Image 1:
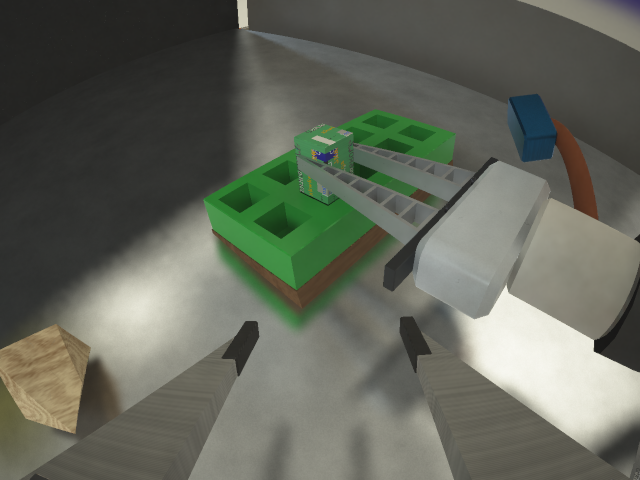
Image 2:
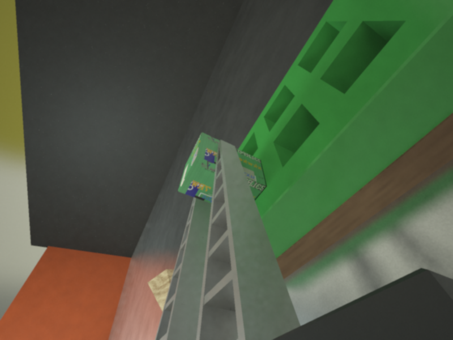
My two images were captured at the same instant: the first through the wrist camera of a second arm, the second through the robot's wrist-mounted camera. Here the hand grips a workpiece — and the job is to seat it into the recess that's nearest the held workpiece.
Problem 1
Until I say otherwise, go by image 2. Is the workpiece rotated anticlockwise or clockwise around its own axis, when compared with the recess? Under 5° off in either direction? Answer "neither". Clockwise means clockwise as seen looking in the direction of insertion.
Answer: neither

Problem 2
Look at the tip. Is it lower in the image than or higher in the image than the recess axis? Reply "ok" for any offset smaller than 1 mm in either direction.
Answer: ok

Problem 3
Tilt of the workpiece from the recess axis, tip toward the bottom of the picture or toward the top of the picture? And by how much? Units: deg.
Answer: 0°
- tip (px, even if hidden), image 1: [326, 189]
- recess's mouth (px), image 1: [326, 189]
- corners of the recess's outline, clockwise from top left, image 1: [299, 191], [325, 175], [354, 187], [328, 206]
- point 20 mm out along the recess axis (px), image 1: [325, 166]
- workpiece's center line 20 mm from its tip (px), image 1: [325, 165]
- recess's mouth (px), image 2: [251, 186]
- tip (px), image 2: [251, 186]
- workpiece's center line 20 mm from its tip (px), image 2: [225, 175]
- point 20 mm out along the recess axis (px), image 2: [225, 175]
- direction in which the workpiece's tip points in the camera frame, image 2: [0.88, 0.38, 0.28]
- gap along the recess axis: 0.2 mm
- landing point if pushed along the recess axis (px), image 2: [251, 186]
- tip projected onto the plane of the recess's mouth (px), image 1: [326, 189]
